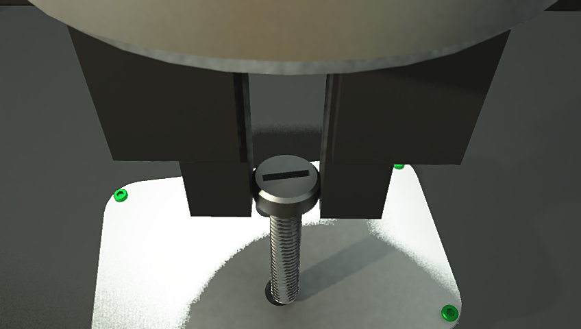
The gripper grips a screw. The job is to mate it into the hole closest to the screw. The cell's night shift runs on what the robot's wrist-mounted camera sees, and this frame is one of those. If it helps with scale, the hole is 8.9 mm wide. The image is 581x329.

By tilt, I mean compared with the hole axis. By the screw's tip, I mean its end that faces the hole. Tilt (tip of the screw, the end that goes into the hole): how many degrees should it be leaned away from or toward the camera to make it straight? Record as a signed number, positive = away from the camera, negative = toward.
12°
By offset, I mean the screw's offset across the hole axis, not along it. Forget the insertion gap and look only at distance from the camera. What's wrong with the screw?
Too close to the camera.
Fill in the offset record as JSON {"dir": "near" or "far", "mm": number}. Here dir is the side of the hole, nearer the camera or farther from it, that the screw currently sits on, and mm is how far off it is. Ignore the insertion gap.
{"dir": "near", "mm": 1}
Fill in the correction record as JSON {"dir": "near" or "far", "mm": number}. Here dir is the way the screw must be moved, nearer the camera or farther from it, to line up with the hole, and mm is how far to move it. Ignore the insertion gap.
{"dir": "far", "mm": 1}
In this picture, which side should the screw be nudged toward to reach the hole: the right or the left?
It should be nudged toward the left.
